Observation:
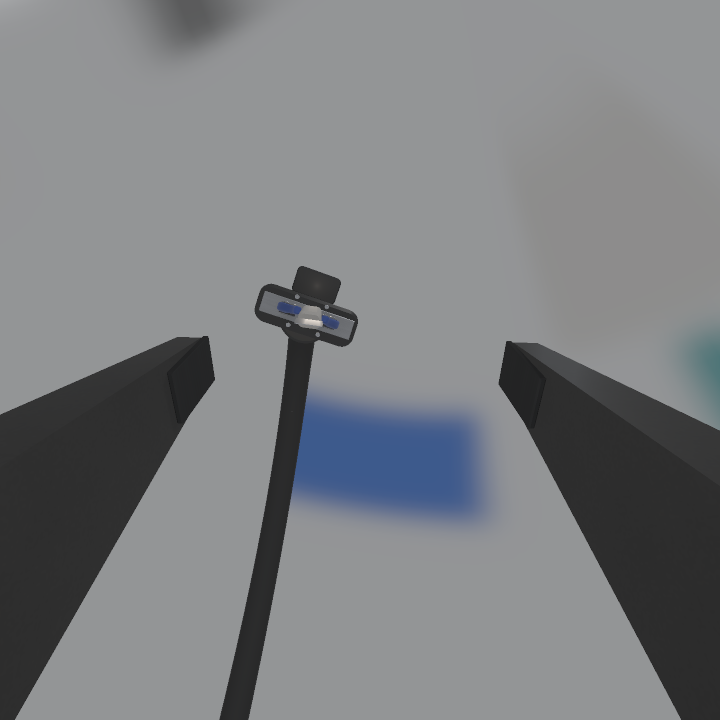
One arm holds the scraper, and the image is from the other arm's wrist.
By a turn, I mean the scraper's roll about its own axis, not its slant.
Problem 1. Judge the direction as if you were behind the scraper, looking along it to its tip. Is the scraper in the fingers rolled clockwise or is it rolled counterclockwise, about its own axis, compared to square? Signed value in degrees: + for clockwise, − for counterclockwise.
11
